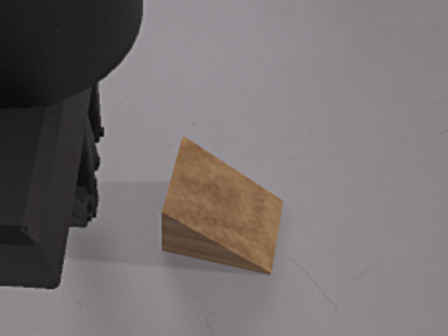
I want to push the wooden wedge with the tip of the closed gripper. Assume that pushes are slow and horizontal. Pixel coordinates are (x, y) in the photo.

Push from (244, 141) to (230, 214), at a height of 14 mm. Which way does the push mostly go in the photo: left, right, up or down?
down

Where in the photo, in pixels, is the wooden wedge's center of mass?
(210, 210)

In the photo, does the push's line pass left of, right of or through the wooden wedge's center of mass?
Right of it

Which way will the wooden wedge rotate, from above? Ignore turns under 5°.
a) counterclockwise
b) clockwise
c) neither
b
